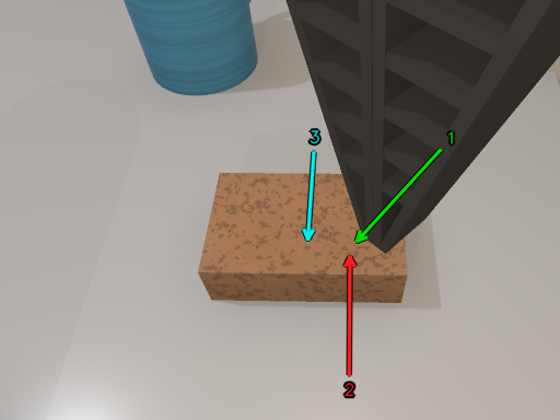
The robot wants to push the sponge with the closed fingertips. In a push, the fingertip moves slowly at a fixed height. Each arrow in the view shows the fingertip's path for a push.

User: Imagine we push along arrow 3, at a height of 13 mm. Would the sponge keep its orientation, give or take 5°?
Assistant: Yes
